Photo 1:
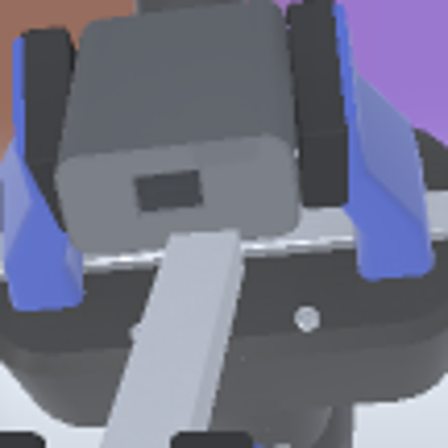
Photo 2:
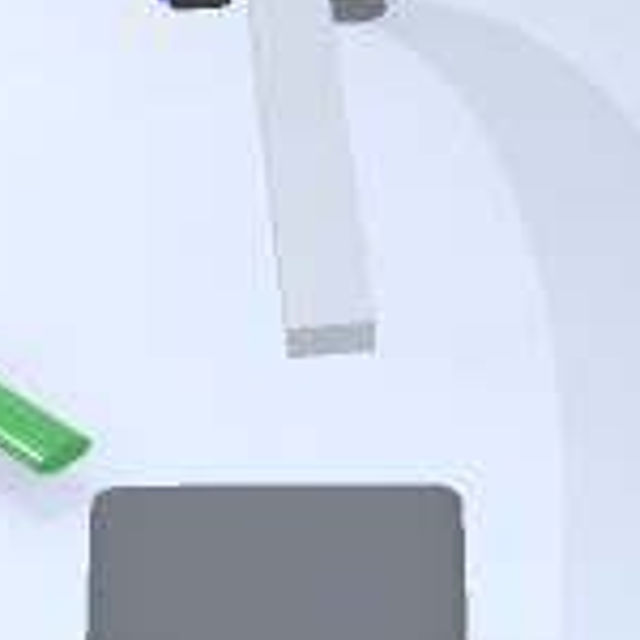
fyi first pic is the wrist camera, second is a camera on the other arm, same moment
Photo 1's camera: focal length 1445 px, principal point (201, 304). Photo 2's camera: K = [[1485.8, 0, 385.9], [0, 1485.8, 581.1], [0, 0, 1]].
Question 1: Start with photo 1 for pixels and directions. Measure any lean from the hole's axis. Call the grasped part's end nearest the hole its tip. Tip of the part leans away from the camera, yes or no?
Yes

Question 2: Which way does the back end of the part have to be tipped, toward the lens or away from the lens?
Away from the lens

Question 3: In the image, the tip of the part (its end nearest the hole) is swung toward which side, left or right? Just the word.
right

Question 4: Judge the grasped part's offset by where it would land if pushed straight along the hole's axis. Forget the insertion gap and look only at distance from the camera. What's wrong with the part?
Too close to the camera.

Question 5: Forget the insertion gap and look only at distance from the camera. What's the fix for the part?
Move it away from the camera.

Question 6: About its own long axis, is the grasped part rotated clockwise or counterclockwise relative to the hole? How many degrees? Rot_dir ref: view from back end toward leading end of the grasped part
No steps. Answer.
1° counterclockwise

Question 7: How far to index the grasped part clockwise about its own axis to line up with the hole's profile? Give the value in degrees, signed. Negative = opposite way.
1

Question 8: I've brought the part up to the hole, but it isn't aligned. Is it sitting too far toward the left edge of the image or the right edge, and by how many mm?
The right edge, 5.8 mm

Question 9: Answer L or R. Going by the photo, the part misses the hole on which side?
R

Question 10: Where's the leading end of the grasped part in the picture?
(207, 252)

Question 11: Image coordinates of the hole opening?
(169, 193)

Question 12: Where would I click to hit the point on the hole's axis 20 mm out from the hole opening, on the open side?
(163, 273)

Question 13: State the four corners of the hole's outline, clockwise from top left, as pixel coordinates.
(133, 179), (197, 172), (203, 207), (140, 214)

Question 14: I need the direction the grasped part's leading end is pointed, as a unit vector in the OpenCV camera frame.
[0.14, -0.51, 0.85]

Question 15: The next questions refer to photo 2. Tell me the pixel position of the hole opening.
(268, 516)

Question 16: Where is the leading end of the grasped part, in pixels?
(331, 340)

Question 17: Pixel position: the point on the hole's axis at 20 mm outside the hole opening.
(268, 331)

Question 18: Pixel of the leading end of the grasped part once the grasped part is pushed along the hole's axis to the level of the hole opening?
(333, 525)

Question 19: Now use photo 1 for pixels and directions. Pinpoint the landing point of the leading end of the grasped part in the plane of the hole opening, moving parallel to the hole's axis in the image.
(209, 170)

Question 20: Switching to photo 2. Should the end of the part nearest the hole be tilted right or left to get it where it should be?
left

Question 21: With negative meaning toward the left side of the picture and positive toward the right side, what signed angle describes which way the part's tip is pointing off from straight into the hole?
+6°
